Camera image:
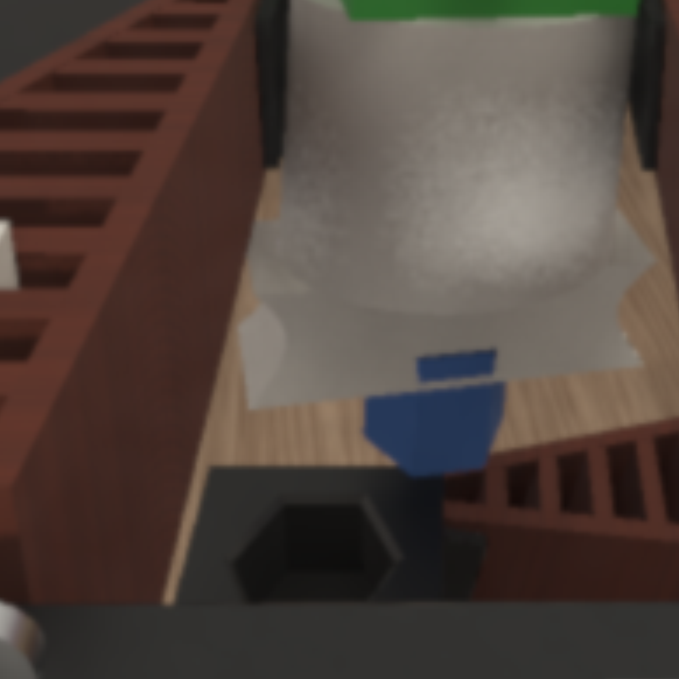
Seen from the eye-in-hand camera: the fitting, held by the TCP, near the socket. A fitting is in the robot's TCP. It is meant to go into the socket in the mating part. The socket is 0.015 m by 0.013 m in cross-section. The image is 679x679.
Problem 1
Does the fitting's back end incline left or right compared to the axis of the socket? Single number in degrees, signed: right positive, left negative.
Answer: +4.7

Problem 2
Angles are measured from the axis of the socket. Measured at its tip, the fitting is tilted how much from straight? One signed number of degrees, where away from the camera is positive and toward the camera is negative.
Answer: -6.8°

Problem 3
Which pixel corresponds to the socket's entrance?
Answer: [313, 557]

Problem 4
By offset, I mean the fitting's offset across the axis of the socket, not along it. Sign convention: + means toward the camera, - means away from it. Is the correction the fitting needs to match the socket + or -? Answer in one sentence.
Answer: The correction is +.

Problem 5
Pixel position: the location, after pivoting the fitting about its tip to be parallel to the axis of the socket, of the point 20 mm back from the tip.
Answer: [432, 261]

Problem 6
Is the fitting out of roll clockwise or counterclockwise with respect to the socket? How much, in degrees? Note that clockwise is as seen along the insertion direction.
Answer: 15.1° counterclockwise

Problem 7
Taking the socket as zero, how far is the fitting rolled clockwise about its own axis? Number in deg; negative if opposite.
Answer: -15.1

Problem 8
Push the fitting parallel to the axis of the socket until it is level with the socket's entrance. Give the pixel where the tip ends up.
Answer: [434, 466]

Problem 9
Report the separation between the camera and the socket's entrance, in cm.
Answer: 13.0 cm
